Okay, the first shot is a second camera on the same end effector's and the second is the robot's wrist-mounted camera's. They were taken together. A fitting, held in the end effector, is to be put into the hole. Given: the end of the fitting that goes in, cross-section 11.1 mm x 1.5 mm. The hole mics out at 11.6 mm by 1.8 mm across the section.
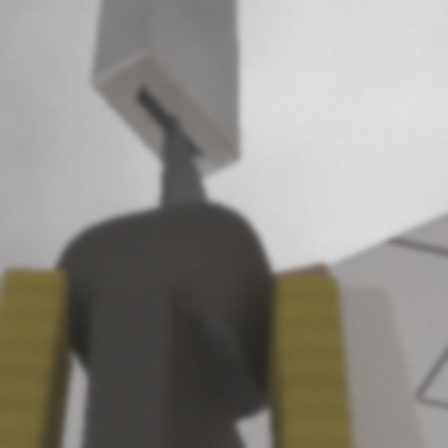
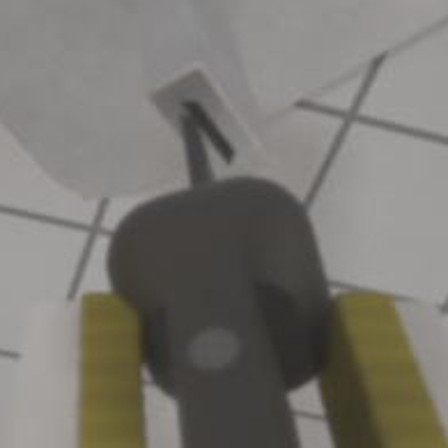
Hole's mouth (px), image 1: (167, 124)
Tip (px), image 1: (184, 154)
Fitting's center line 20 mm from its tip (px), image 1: (178, 290)
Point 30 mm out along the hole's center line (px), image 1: (156, 339)
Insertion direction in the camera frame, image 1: [0.02, -0.72, 0.70]
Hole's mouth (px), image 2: (210, 130)
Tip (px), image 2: (198, 147)
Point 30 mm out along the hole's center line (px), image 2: (245, 304)
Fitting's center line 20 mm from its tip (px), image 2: (218, 265)
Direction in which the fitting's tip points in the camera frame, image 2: [0.00, -0.52, 0.85]
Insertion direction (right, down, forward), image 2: [0.01, -0.49, 0.87]
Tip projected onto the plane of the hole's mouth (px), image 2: (195, 128)
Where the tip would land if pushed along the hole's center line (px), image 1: (185, 127)

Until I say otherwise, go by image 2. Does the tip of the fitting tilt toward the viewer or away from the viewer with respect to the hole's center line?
Toward

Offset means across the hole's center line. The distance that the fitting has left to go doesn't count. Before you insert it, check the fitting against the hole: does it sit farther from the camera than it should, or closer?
Closer

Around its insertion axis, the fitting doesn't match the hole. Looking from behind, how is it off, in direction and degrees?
Clockwise by 16.7°

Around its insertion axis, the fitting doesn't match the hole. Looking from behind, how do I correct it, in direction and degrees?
Counter-clockwise by 16.7°

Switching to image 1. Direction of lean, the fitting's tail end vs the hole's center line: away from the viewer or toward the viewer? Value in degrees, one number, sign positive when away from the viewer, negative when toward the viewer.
-1.9

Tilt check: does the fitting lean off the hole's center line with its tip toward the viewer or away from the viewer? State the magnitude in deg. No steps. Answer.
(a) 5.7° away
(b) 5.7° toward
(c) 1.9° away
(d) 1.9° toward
c
